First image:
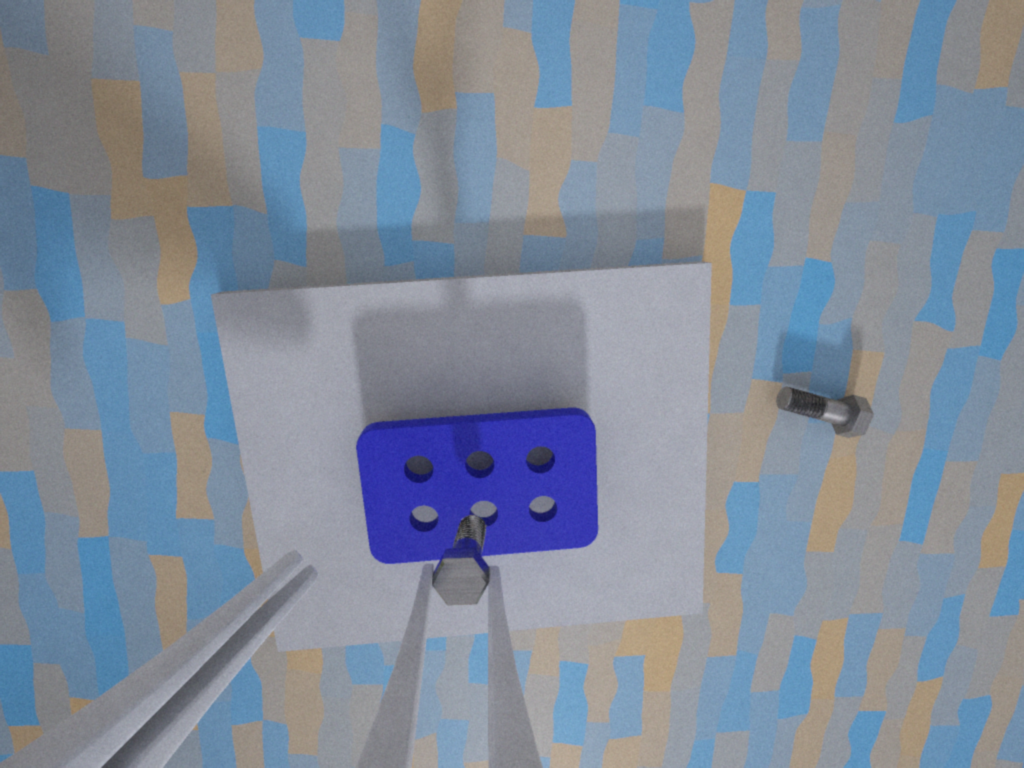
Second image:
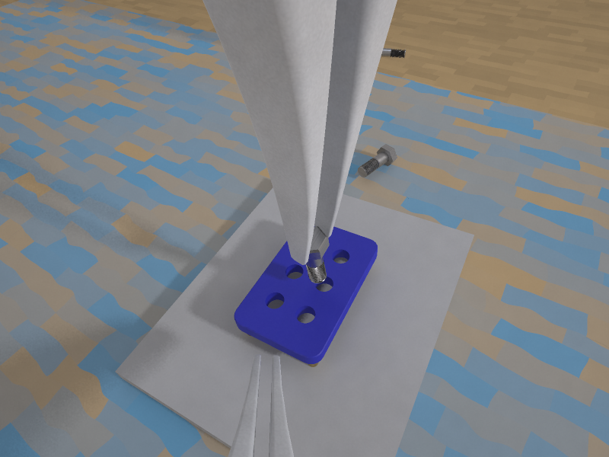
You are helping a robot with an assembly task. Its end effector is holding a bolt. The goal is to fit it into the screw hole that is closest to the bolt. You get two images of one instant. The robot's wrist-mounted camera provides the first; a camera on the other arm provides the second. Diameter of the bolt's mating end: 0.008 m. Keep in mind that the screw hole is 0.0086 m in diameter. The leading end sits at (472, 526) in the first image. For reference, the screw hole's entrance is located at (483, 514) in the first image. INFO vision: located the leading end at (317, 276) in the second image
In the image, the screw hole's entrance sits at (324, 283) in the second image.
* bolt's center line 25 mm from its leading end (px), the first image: (461, 576)
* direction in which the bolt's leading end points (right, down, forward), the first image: [0.04, -0.24, 0.97]
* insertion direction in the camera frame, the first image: [-0.06, -0.25, 0.97]
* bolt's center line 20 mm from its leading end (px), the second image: (312, 250)
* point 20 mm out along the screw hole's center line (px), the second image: (322, 256)
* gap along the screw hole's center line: 9.3 mm
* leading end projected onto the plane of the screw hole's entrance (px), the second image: (318, 287)
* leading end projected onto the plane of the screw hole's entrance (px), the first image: (473, 511)
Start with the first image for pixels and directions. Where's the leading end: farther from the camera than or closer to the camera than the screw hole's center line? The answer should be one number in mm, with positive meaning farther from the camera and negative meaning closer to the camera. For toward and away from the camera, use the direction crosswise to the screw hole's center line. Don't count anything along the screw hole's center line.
-0.9
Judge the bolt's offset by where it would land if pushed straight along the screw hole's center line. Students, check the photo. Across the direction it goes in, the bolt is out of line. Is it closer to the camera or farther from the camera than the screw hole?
Closer
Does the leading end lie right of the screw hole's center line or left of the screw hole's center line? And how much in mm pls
left, 3.2 mm
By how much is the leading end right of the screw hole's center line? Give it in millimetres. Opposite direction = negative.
-3.2
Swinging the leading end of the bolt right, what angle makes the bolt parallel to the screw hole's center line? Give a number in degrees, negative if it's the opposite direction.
-6
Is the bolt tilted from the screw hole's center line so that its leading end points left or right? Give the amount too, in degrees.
right, 6°
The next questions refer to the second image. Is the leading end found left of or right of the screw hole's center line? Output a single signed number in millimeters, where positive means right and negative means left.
-2.6
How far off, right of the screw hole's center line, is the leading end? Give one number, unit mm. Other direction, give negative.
-2.6
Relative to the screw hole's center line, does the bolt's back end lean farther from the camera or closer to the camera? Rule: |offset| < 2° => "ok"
closer
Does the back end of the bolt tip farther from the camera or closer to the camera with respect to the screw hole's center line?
closer
